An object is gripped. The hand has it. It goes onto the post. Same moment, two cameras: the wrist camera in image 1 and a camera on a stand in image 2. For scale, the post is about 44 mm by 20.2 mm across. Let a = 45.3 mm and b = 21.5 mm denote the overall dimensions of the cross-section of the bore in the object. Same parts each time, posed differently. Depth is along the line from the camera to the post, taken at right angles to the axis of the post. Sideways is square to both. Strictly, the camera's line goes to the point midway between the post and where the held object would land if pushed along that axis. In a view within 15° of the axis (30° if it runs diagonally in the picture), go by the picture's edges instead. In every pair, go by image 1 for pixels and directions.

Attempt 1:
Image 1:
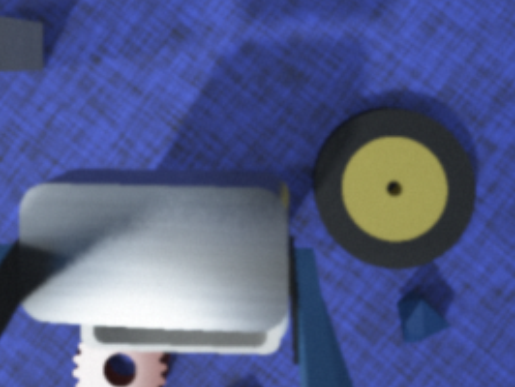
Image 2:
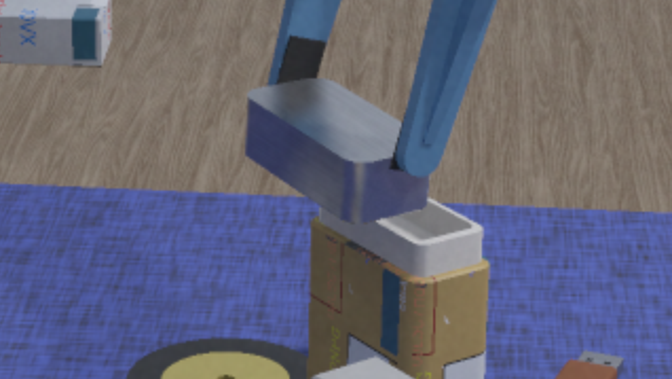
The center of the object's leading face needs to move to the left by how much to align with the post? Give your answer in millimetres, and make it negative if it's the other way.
-8.1
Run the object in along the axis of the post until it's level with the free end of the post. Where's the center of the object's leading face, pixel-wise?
(178, 214)

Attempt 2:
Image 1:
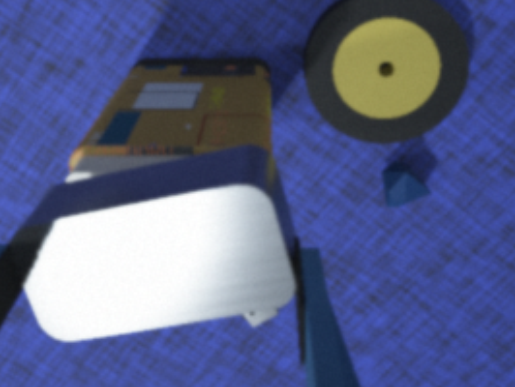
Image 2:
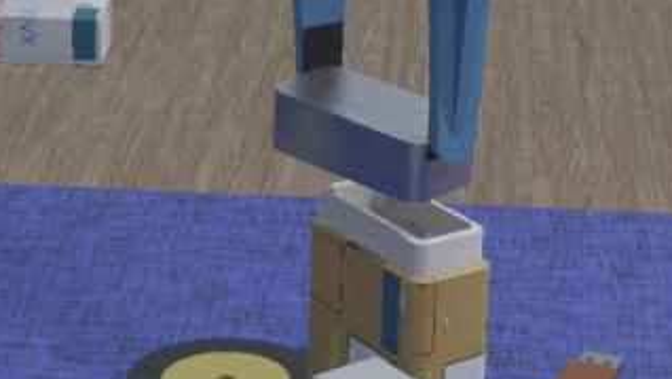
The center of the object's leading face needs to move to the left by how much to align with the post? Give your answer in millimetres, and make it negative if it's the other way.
0.9
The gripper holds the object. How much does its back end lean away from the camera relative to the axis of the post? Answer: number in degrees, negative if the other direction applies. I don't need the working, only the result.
1
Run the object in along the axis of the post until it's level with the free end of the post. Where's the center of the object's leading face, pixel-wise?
(177, 186)

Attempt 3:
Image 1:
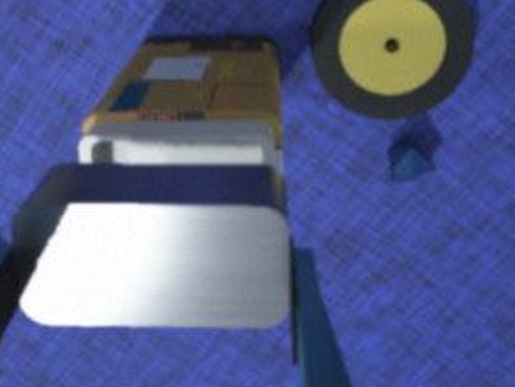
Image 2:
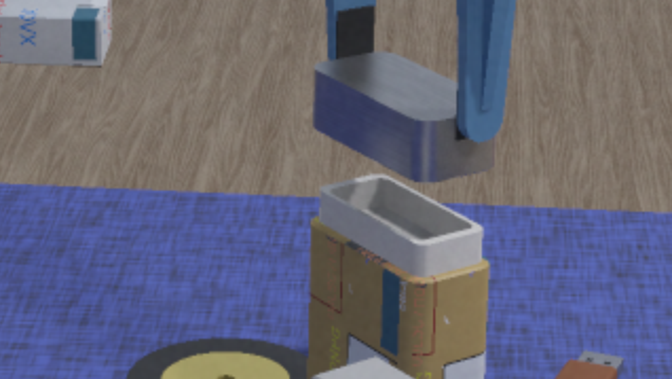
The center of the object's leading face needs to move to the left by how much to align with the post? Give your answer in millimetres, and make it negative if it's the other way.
0.0
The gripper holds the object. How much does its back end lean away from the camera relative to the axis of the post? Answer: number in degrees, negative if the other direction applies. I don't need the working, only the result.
0
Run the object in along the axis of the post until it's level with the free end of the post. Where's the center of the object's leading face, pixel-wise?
(177, 177)
